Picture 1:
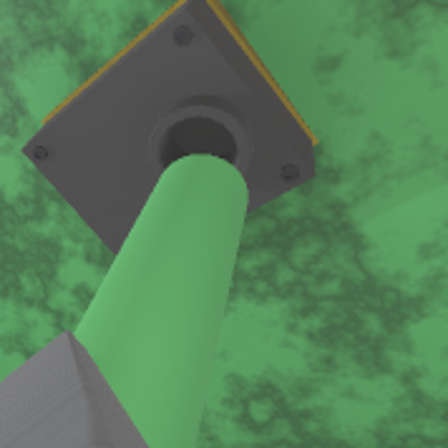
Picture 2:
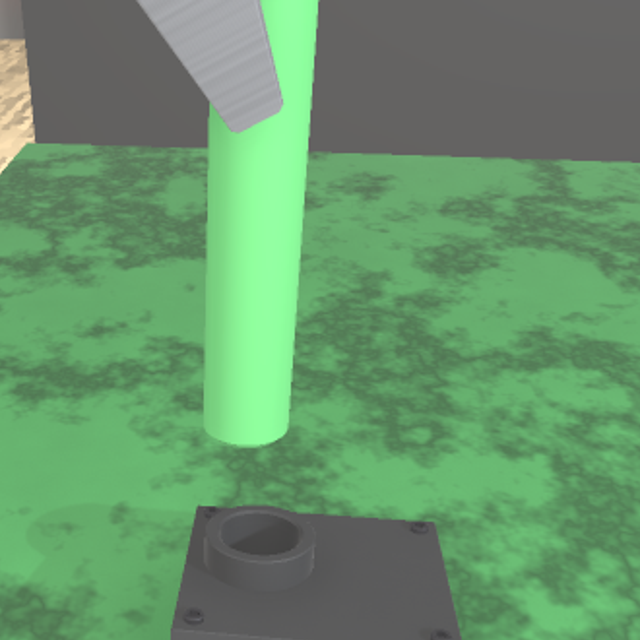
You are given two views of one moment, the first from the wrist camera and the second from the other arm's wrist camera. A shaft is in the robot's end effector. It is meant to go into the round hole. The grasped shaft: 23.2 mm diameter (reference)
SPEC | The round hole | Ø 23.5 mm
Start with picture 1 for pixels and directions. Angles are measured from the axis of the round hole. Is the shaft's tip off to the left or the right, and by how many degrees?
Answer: The right, 3°
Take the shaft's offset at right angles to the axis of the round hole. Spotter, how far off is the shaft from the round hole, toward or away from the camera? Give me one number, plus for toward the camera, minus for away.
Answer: +3.9 mm
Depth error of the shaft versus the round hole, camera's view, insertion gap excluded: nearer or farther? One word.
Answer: nearer
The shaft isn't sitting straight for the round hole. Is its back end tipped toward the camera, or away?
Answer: Toward
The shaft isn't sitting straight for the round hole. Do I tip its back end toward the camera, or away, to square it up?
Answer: Away
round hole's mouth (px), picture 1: [197, 154]
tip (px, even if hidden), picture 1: [202, 193]
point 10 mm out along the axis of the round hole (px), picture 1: [193, 168]
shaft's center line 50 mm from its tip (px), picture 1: [161, 299]
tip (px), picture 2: [245, 430]
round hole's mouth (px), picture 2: [260, 531]
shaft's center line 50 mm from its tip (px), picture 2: [253, 254]
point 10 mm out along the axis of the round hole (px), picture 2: [261, 501]
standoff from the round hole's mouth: 31.7 mm
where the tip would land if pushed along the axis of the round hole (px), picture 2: [240, 529]
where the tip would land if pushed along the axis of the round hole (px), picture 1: [214, 146]
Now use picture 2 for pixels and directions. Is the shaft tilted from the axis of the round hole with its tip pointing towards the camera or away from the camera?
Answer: away
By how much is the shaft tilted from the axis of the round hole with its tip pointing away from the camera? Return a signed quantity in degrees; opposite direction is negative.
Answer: 4
